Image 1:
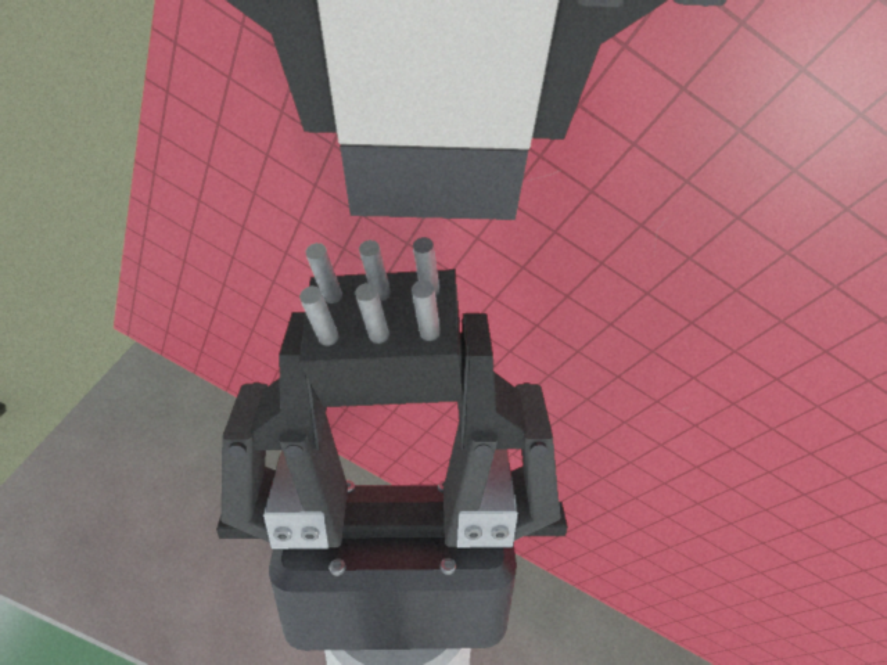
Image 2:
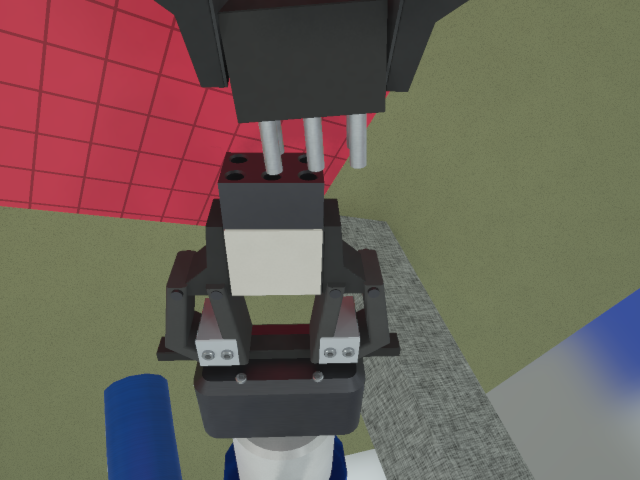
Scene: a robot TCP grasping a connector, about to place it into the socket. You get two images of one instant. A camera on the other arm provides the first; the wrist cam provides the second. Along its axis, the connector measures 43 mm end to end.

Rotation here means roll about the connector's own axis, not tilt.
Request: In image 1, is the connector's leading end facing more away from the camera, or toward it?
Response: Toward
